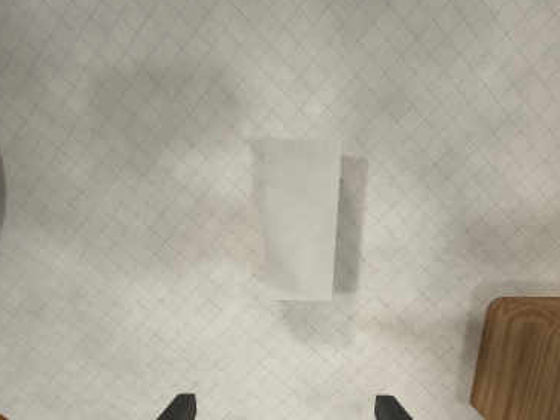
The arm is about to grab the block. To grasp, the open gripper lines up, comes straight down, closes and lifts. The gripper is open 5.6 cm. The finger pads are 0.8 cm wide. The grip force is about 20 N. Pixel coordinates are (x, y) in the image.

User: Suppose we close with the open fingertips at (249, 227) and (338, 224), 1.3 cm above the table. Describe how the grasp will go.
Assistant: It's held firmly, and lifts cleanly.
